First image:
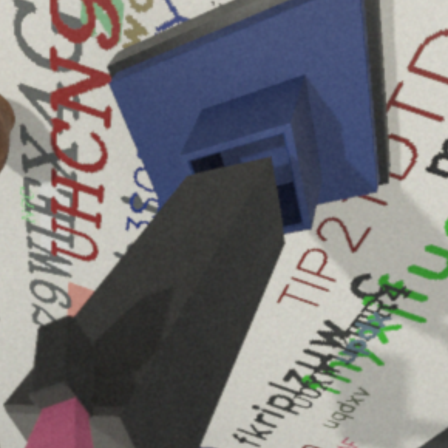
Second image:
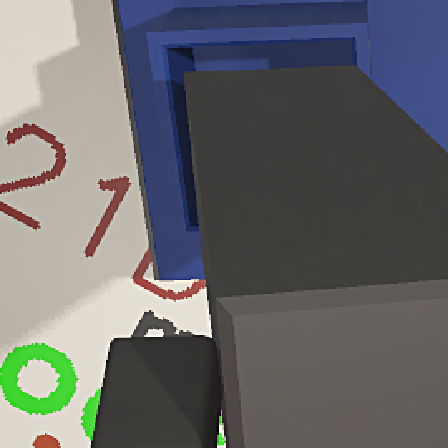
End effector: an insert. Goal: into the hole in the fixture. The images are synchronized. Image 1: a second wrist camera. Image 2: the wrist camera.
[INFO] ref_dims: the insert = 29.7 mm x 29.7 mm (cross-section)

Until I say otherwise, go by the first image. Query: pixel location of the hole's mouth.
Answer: x=246, y=193
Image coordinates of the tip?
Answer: x=237, y=208
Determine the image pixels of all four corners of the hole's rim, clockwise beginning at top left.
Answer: x=189, y=162, x=282, y=135, x=302, y=224, x=217, y=240
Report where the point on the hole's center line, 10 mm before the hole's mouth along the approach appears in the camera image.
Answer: x=241, y=209
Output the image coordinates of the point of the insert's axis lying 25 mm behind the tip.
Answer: x=217, y=242
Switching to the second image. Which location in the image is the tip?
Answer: x=276, y=152
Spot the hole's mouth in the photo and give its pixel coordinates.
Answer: x=268, y=137
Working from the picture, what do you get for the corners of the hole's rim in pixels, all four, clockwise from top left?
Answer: x=165, y=48, x=351, y=41, x=363, y=219, x=189, y=227
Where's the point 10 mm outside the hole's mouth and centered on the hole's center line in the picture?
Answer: x=263, y=149
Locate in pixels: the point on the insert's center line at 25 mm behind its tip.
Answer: x=291, y=186
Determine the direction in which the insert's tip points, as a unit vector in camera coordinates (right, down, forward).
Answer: [-0.23, -0.41, 0.88]
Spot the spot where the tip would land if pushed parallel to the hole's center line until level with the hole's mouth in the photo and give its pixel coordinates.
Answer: x=281, y=136
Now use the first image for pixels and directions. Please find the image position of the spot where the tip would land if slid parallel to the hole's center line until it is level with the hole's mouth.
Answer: x=244, y=187
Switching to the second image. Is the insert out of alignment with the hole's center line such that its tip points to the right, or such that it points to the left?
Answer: Left
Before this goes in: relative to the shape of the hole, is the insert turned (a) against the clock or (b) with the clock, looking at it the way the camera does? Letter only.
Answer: b
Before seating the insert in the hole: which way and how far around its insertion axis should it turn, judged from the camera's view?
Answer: counterclockwise 2°
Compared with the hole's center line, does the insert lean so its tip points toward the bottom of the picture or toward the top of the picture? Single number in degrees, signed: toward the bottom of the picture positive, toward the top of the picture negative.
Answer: 1
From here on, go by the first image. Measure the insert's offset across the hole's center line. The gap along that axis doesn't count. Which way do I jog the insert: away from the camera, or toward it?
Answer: away
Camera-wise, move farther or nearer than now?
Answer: Farther
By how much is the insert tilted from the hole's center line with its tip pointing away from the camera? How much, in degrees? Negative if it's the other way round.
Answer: 8
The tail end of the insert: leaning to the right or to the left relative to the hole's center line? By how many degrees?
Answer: 6 degrees left
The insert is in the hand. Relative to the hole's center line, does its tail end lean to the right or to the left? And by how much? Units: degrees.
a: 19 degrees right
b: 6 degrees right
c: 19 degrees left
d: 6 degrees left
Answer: d
